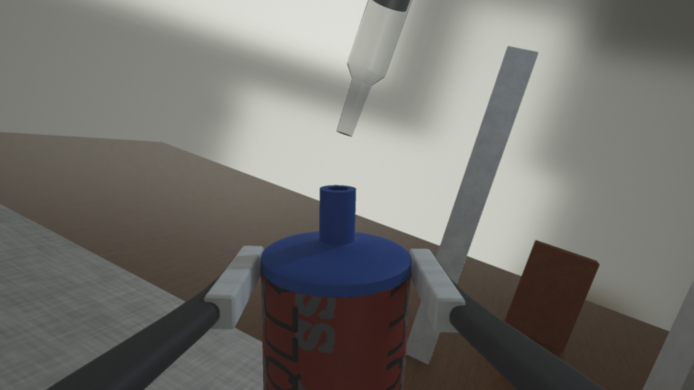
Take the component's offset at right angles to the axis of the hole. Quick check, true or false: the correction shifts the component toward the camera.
False
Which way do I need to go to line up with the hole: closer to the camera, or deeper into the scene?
Deeper into the scene.
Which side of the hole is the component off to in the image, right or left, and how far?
Right, 1.3 mm
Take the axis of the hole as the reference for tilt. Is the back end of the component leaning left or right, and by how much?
Right, 18°
